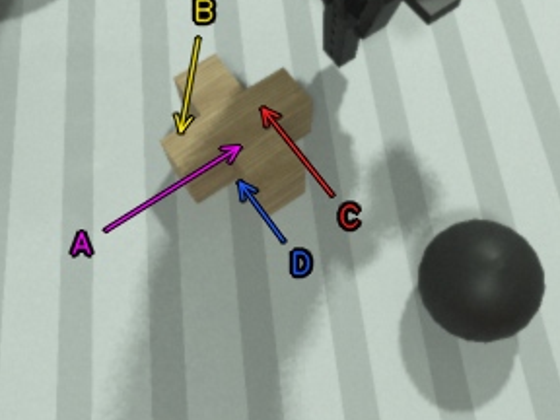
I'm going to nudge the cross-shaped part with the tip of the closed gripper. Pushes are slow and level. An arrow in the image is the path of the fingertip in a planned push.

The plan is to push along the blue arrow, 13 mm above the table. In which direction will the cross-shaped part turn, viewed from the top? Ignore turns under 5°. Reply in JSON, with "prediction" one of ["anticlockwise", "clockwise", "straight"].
{"prediction": "clockwise"}
